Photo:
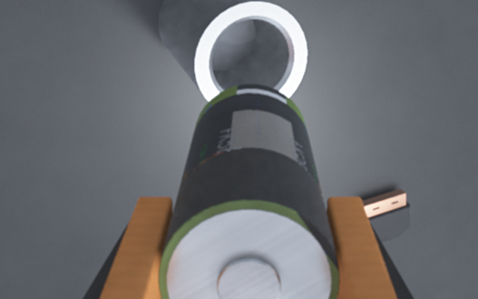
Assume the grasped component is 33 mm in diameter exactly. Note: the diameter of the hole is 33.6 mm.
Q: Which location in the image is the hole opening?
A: [253, 60]
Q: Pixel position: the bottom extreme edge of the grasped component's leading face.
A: [251, 187]
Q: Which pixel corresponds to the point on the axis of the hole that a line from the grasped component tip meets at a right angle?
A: [318, 112]
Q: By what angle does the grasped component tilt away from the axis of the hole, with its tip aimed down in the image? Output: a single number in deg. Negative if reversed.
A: -0.3
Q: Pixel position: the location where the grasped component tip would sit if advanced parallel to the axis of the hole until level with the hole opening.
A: [200, 77]
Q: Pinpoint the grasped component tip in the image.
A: [250, 137]
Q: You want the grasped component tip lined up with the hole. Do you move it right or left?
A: Right
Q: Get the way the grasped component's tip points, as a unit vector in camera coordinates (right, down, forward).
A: [0.00, -0.23, 0.97]
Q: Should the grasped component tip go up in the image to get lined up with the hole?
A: Yes
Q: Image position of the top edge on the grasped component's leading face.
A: [250, 83]
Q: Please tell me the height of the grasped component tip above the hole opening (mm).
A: 57.9 mm
